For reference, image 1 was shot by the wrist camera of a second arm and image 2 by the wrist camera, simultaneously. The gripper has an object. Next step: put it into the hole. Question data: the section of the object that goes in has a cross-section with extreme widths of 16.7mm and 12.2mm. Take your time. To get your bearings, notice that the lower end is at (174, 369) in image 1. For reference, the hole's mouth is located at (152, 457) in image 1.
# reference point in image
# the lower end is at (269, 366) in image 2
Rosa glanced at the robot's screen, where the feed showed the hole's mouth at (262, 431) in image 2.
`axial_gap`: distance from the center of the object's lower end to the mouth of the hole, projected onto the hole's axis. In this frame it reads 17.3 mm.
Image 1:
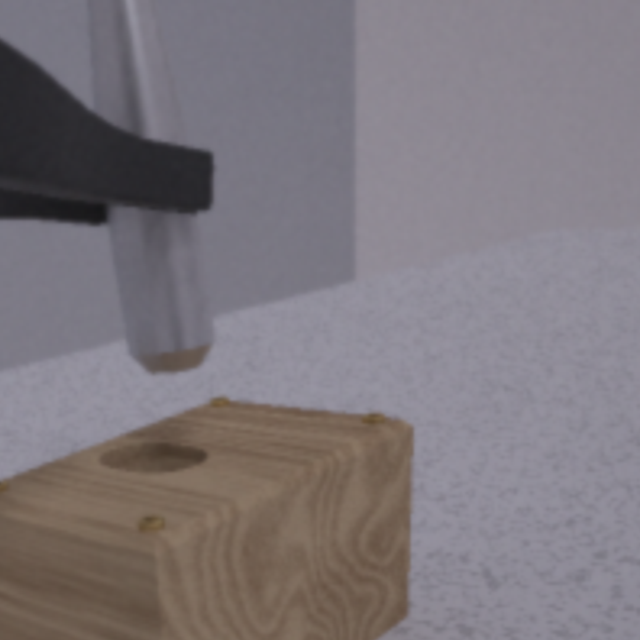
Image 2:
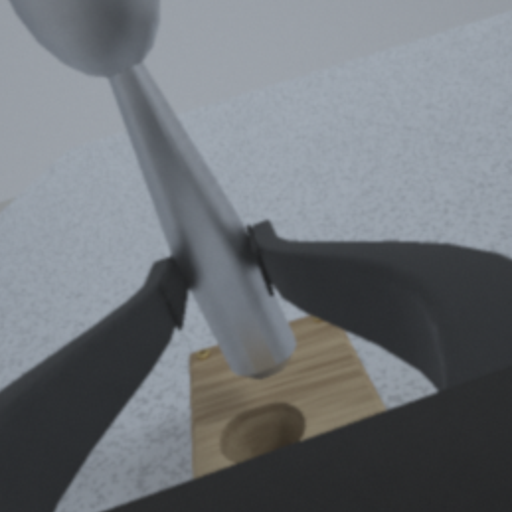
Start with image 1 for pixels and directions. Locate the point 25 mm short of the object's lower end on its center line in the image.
(153, 224)
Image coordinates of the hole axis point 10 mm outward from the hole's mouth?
(148, 406)
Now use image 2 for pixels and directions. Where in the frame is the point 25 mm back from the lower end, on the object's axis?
(227, 279)
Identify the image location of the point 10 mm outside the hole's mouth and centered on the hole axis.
(250, 399)
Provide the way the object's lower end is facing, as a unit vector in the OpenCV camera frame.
[0.40, 0.87, 0.30]
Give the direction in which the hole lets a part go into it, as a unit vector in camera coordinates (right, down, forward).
[0.30, 0.90, 0.30]
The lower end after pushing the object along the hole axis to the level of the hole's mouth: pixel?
(288, 422)
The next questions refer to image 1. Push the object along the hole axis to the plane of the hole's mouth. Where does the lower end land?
(180, 461)
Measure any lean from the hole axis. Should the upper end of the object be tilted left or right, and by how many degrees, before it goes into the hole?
Right, 4.5 degrees
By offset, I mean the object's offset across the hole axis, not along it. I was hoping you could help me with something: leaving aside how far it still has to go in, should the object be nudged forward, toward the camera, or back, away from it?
back
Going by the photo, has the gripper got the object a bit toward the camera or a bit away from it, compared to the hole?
A bit toward the camera, 4.4 mm.
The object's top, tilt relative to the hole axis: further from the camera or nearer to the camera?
Further
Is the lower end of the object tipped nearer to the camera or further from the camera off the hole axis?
Nearer
